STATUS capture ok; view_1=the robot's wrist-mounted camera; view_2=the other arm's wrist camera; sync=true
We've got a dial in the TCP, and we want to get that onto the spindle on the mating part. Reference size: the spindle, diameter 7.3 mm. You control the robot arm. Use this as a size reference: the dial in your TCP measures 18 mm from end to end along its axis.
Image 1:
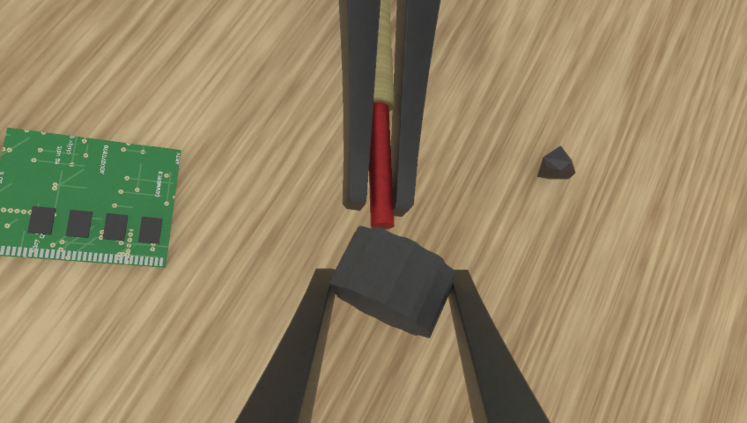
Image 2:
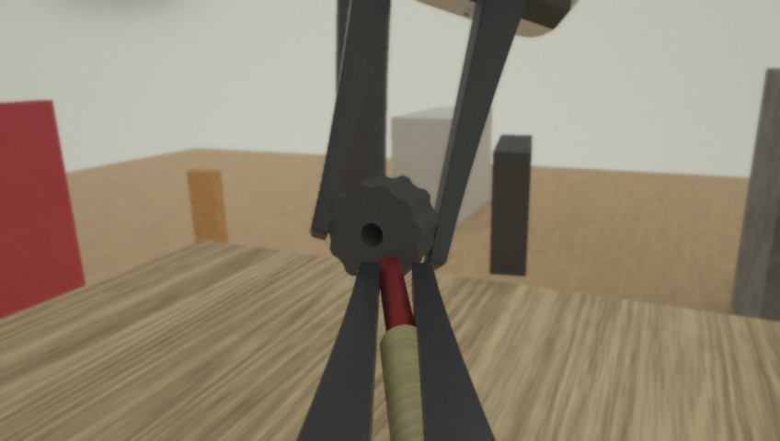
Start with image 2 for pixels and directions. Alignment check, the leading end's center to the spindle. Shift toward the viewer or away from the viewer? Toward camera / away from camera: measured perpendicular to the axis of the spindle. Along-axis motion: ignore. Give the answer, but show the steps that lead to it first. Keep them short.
Image 2: leading end at [371, 235], spindle at [389, 267]
Image 1: leading end at [405, 254], spindle at [382, 226]
Let g be the gap along the axis, d the offset away from image 2's camera, and s the offset to the right in image 2
s ≈ -3.7 mm
In image 2 it looks 10.8 mm out along the axis: 0.44 g - 0.9 d - 0.02 s = 10.8
In image 1 it looks 8.5 mm out along the axis: 0.96 g + 0.26 d - 0.12 s = 8.5
Solving: g = 10.3 mm, d = -6.9 mm
Final answer: away
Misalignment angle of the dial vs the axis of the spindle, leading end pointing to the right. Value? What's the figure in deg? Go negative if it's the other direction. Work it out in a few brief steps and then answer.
Leading end at [371, 235]
10 mm back along its center line: [384, 227]
If it were straight, that would be at [370, 223]
The difference has a component of 13.2 px to the right
At about 3.05 px/mm, that's 13.2 / 3.05 = 4.3 mm
Its rear end leans asin(4.3 / 10) = 25° that way, so its leading end points to the left
Final answer: -25
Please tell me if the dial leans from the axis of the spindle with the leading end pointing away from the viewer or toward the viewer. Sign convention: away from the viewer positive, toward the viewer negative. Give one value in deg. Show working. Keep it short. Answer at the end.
Leading end at [371, 235]
10 mm back along its center line: [384, 227]
If it were straight, that would be at [370, 223]
The difference has a component of 4.7 px away from the viewer
At about 2.82 px/mm, that's 4.7 / 2.82 = 1.7 mm
Its rear end leans asin(1.7 / 10) = 10° that way, so its leading end points toward the viewer
Final answer: -10
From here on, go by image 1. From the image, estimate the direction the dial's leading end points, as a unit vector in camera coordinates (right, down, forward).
[0.43, -0.85, 0.30]
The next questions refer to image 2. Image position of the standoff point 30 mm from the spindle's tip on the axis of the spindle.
[382, 229]
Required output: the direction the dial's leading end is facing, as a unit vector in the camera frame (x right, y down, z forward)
[-0.38, 0.23, -0.90]
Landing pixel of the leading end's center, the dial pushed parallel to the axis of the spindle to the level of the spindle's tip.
[373, 248]
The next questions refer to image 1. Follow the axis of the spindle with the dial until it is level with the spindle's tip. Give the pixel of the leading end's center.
[403, 221]
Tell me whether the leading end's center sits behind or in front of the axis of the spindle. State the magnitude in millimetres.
in front, 4.5 mm
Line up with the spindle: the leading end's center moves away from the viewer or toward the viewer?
away
